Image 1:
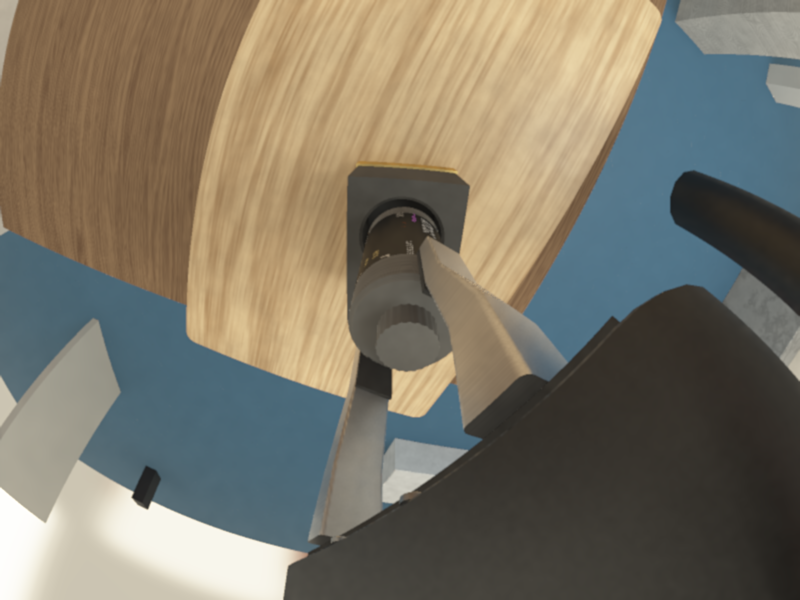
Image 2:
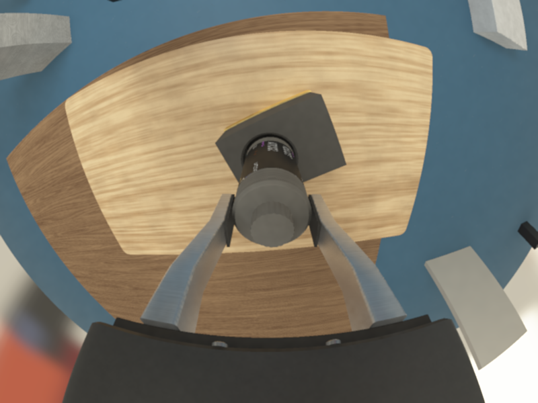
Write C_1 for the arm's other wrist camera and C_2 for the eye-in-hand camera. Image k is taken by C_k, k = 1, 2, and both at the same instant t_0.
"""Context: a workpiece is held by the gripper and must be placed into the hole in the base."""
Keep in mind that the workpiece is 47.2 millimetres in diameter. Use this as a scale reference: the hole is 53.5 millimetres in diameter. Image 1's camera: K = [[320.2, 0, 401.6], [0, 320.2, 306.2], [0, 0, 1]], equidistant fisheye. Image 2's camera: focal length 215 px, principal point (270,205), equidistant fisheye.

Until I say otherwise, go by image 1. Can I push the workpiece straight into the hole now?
Yes. It's lined up and straight, so guide it straight in.

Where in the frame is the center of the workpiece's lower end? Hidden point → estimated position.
(403,240)

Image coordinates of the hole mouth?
(401,238)

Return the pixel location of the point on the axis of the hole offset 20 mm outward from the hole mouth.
(402,249)

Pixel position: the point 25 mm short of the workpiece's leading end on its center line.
(403,255)

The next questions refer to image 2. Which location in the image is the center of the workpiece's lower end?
(270,159)

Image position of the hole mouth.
(269,160)

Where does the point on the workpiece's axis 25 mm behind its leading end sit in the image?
(270,169)

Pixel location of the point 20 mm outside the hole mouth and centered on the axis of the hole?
(269,168)

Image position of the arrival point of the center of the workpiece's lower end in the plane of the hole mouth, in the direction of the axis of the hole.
(270,159)

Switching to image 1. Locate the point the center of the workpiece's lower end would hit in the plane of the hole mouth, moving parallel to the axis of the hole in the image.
(403,239)

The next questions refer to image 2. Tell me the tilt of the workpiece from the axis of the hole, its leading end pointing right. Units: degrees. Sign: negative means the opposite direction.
0
